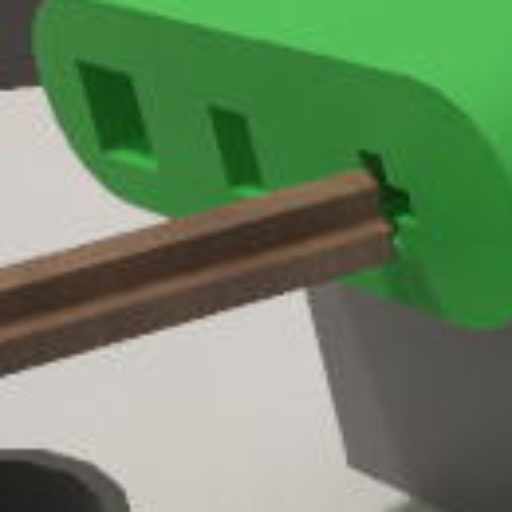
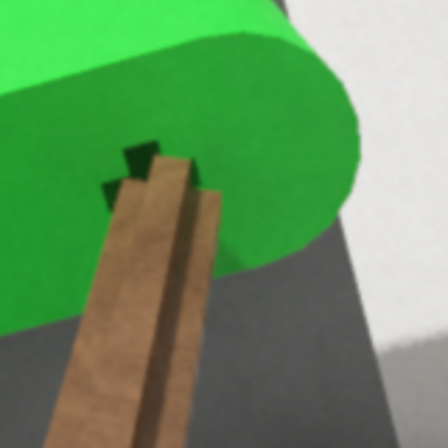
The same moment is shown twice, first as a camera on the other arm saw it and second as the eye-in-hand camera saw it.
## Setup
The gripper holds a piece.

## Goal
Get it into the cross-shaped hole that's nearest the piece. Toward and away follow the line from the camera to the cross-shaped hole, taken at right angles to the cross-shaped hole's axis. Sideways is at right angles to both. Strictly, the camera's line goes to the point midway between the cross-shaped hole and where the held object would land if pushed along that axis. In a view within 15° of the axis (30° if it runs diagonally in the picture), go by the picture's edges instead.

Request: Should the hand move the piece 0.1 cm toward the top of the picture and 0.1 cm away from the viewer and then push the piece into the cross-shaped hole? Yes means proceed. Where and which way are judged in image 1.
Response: No. Tilt the piece's back end 11° toward the bottom of the picture and 16° toward the viewer, pivoting on its tip. Roll it 15° anticlockwise, as seen from its back end. Then make that move, and guide it straight in.
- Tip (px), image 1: (378, 215)
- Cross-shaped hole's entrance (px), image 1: (379, 198)
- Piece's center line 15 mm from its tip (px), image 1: (210, 263)
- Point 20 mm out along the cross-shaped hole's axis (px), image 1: (190, 294)
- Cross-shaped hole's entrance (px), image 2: (152, 186)
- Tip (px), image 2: (172, 197)
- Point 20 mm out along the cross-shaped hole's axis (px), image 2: (208, 318)
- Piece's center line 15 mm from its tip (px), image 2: (150, 297)
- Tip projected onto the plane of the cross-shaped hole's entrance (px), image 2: (168, 189)
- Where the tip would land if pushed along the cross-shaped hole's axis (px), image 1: (390, 208)
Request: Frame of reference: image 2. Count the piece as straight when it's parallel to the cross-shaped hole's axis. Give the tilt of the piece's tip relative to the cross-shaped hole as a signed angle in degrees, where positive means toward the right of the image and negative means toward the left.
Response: +19°
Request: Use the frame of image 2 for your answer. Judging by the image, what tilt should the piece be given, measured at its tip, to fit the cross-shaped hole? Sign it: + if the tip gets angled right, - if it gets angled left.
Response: -19°
